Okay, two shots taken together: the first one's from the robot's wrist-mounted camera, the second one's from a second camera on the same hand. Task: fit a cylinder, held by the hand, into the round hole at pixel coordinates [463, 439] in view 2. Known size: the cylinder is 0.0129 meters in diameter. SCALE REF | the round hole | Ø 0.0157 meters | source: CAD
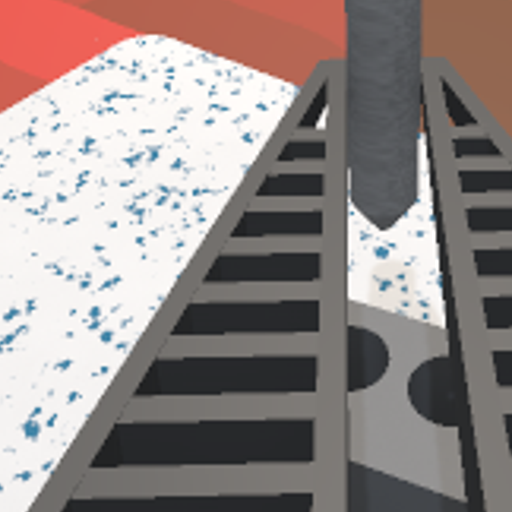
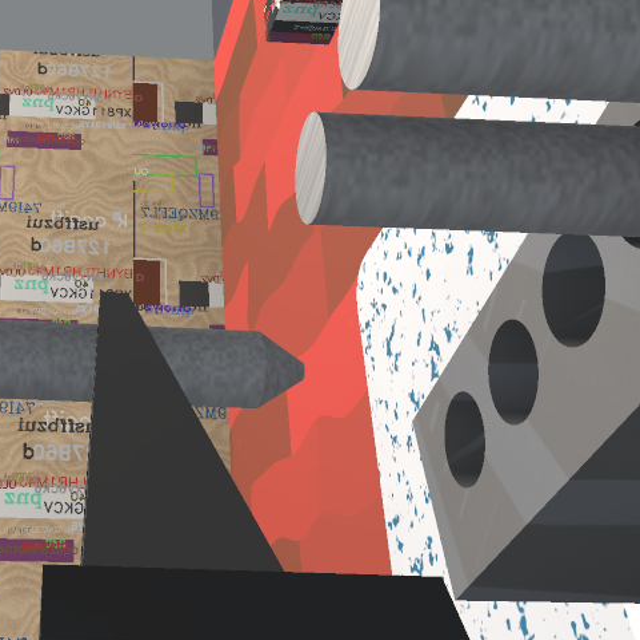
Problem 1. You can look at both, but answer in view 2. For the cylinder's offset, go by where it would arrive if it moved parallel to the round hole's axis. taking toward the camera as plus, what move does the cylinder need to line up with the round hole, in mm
+2.5 mm
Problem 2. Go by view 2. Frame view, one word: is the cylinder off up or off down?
up
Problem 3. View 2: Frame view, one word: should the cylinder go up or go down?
down
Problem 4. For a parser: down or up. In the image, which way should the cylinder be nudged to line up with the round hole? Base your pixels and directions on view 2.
down
